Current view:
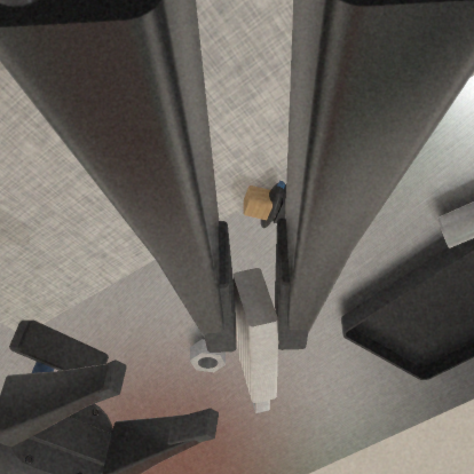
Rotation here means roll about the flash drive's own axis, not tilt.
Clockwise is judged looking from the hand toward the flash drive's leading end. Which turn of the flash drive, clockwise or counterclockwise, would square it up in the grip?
Clockwise

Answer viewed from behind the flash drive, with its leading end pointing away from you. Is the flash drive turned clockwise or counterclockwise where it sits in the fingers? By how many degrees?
13 degrees counterclockwise

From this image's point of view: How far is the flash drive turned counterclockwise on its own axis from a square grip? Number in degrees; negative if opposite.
+13
